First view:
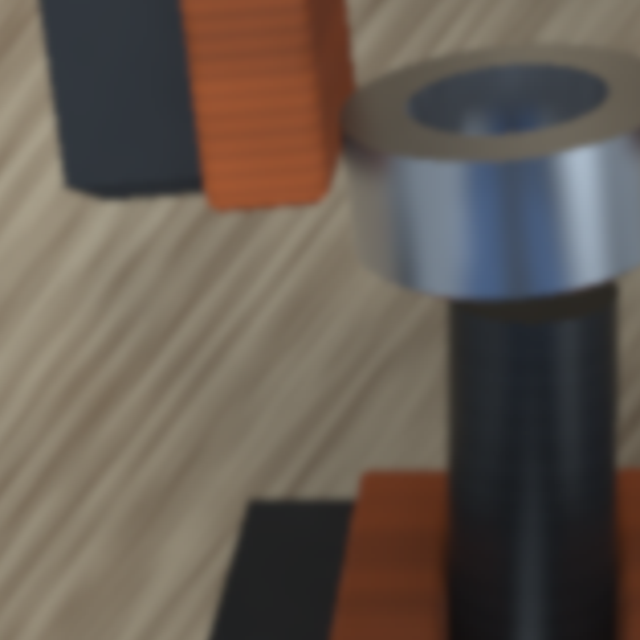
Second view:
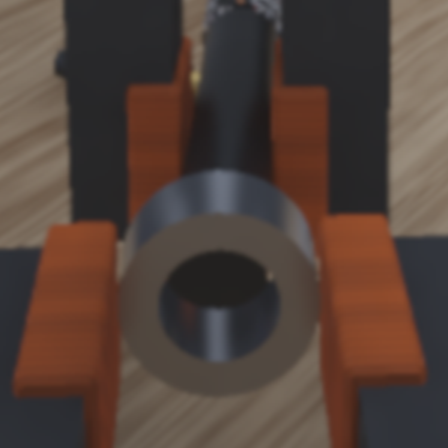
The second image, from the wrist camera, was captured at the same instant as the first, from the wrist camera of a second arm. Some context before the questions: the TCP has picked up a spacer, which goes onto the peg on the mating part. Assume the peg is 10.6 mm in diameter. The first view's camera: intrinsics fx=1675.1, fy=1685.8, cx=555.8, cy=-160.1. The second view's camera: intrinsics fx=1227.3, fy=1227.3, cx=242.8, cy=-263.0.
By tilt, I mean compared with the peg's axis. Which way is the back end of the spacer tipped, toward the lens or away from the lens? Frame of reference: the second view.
Toward the lens
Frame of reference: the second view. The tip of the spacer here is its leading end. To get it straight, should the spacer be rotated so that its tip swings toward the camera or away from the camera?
Toward the camera
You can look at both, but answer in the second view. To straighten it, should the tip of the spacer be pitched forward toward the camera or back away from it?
The tip should be pitched forward toward the camera.
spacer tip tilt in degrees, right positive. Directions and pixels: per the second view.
-4.1
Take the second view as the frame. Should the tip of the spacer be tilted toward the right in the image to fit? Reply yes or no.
yes
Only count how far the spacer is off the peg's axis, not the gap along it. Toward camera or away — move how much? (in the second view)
8.6 mm away from the camera.
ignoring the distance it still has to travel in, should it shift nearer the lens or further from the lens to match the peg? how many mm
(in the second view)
further from the lens, 8.6 mm
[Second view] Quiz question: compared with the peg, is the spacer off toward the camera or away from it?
Toward it
